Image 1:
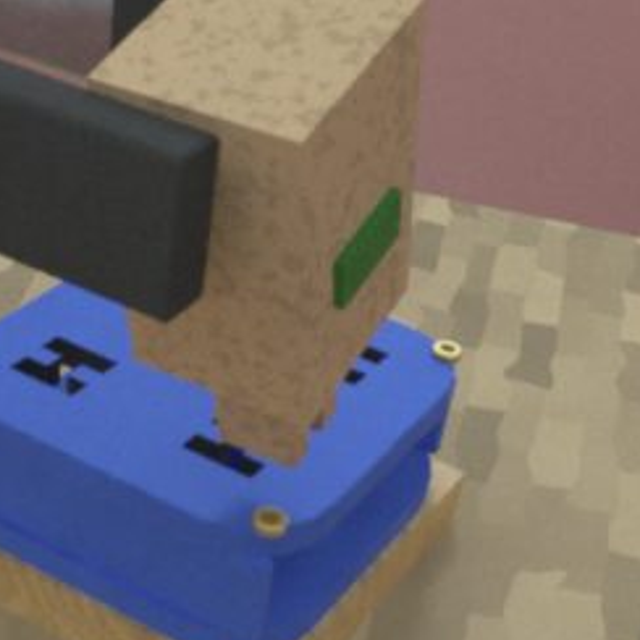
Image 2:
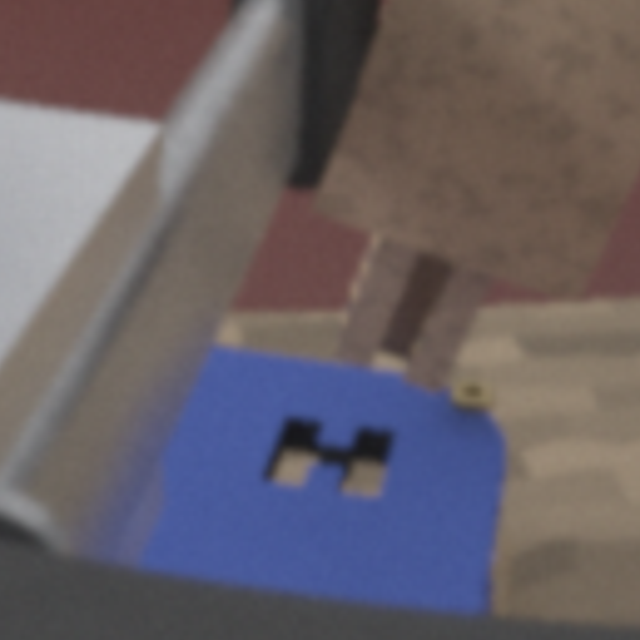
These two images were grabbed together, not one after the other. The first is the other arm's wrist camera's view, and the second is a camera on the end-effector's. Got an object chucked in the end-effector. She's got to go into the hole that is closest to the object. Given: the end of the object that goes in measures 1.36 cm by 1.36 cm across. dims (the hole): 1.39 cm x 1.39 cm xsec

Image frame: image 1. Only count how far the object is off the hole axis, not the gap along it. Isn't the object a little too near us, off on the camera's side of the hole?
Yes
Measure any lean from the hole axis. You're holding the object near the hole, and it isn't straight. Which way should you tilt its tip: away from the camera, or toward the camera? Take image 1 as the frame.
toward
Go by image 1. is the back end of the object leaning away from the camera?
no
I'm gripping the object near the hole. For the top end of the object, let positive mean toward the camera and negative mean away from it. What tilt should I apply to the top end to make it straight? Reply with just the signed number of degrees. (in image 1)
-14
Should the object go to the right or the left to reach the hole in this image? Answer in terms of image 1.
The left
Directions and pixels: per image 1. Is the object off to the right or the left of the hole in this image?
The right
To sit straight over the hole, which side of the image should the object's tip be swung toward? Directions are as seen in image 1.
Left
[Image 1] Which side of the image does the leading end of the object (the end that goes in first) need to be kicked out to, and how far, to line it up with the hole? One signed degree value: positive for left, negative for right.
8°
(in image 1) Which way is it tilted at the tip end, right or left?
right
